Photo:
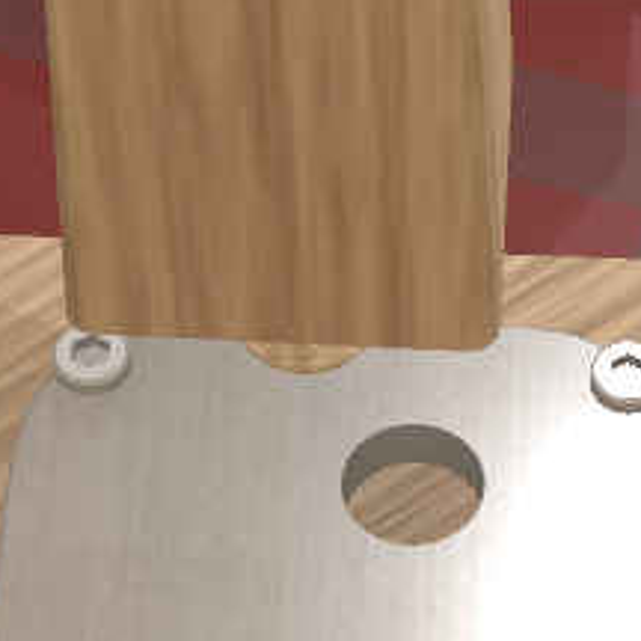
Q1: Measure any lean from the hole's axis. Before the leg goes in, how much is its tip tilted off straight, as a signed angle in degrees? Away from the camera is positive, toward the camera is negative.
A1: -4°
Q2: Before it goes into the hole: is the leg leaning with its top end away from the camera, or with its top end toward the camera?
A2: away
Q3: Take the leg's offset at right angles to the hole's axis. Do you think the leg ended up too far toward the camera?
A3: Yes
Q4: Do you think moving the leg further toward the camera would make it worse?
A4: Yes
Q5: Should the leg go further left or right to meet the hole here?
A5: right
